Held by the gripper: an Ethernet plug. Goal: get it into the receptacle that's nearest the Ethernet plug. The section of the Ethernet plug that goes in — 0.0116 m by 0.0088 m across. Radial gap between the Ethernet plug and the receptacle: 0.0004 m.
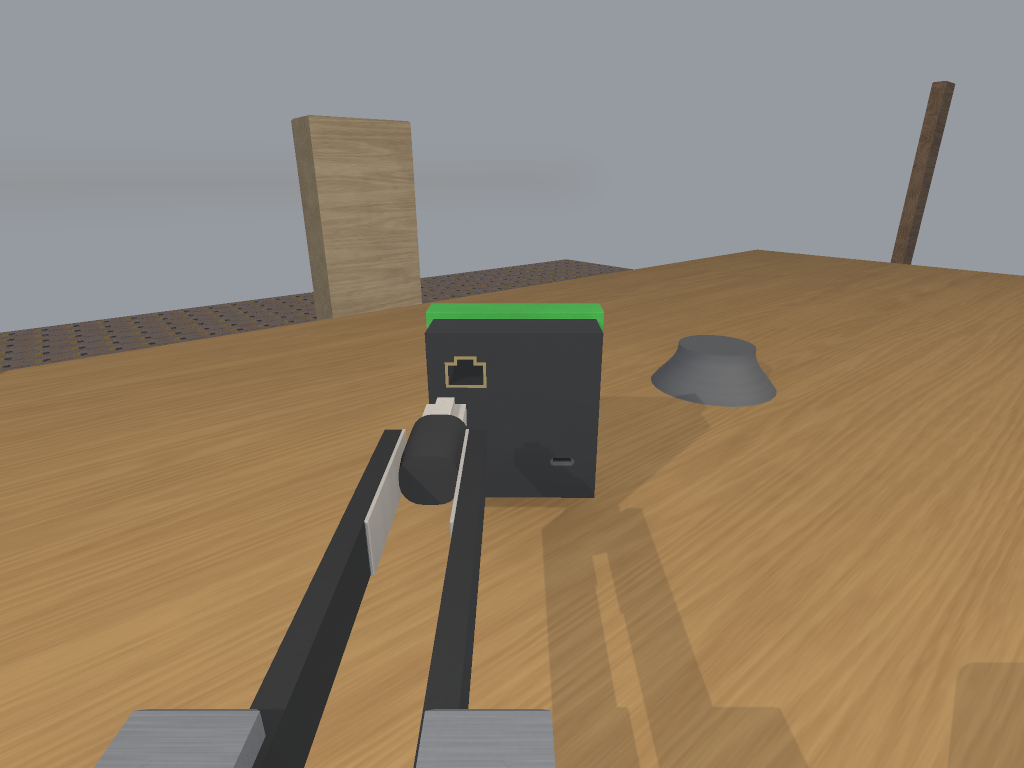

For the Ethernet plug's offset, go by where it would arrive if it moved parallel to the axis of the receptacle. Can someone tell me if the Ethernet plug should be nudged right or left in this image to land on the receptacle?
It should be nudged right.
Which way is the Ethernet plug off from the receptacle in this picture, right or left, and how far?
Left, 2 mm
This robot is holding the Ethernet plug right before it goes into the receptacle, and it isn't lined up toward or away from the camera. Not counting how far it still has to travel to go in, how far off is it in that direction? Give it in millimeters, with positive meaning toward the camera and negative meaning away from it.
-1 mm
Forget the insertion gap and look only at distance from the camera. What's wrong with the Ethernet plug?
Too far from the camera.
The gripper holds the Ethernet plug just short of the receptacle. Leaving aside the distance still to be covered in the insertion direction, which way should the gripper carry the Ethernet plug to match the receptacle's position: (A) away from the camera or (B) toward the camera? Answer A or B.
B
